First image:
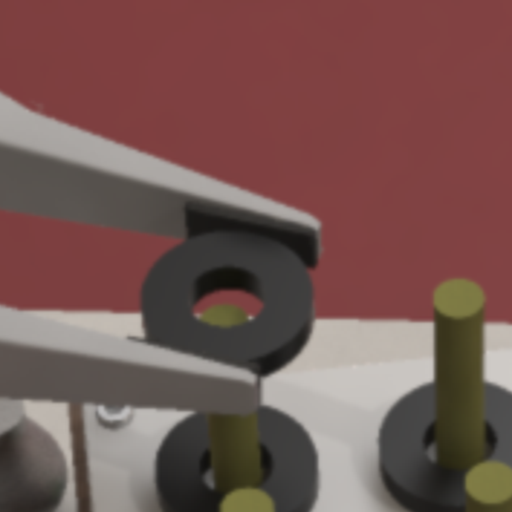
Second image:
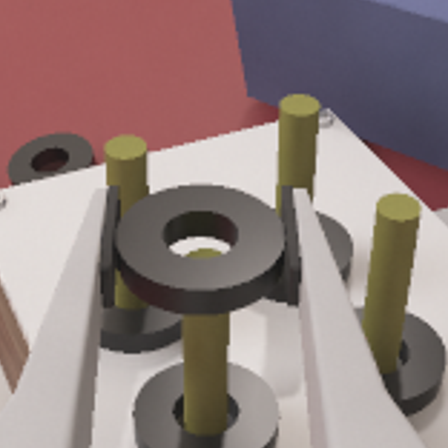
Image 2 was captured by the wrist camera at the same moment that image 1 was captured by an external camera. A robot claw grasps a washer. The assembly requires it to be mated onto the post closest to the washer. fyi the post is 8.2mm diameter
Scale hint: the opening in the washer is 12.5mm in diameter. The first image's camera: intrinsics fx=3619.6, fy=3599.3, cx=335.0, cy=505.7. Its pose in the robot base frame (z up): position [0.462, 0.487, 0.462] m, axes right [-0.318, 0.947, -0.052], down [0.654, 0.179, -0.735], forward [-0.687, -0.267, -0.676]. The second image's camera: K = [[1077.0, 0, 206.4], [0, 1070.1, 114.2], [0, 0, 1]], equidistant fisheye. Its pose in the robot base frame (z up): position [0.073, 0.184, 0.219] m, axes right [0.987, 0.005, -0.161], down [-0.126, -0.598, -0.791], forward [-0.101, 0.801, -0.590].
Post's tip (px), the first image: [223, 323]
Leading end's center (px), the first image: [228, 319]
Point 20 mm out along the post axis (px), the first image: [216, 240]
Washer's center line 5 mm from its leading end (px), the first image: [226, 299]
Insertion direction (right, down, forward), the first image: [0.03, 0.61, 0.79]
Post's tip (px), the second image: [205, 263]
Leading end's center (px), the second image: [200, 260]
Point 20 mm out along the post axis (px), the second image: [205, 165]
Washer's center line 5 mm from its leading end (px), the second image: [200, 237]
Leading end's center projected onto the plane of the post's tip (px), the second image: [200, 261]
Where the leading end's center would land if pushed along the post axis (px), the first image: [228, 320]
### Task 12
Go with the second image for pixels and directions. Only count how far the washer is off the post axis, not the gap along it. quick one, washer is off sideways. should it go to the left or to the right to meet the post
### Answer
to the right
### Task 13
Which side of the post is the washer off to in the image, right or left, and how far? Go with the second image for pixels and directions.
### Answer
Left, 1 mm
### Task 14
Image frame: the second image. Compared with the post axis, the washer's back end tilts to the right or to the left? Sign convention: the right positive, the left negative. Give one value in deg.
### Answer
0
